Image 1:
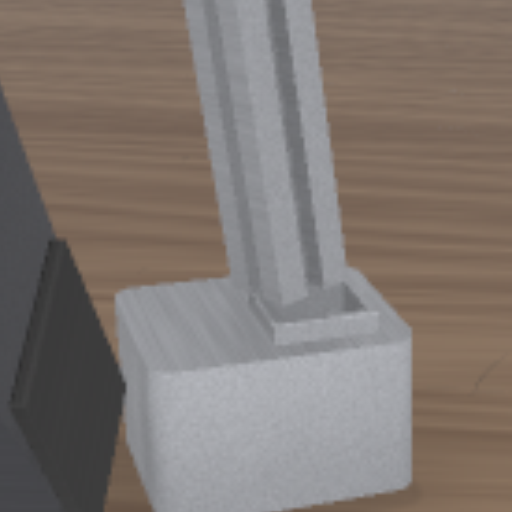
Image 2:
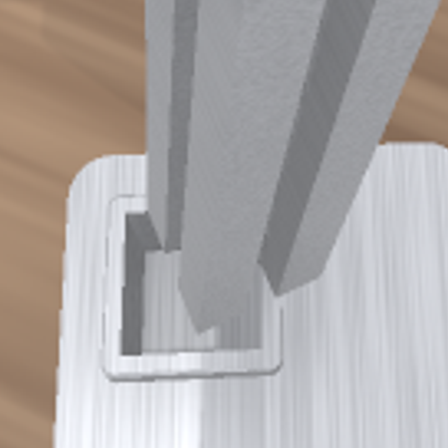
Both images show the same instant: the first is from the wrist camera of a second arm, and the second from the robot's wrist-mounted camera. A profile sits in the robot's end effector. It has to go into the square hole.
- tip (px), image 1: [290, 282]
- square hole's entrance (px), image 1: [313, 299]
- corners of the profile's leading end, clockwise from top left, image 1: [232, 286], [297, 260], [348, 278], [283, 306]
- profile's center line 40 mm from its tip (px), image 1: [258, 70]
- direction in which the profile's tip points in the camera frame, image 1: [0.04, 0.90, 0.44]
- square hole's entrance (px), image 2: [192, 279]
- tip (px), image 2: [233, 243]
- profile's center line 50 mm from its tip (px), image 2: [261, 98]
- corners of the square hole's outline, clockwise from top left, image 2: [125, 212], [260, 206], [262, 349], [120, 355]
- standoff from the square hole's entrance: 5.0 mm
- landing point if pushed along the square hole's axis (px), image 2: [235, 253]
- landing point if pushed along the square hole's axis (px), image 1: [291, 307]
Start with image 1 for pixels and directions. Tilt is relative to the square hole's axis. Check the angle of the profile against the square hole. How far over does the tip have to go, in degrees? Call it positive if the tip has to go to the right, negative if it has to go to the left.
-6°
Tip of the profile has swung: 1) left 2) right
2
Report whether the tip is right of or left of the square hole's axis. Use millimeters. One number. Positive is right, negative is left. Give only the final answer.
-4.2
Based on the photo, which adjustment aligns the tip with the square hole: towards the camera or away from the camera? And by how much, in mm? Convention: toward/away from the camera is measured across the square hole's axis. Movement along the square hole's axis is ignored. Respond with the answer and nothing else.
away, 3.9 mm
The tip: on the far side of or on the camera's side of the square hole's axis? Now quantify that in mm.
camera's side, 3.9 mm
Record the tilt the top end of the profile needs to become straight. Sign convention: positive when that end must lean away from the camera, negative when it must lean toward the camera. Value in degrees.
2°
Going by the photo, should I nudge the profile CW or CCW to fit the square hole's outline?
Nudge it 23° CW.
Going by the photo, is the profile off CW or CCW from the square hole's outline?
It's off 23° CCW.
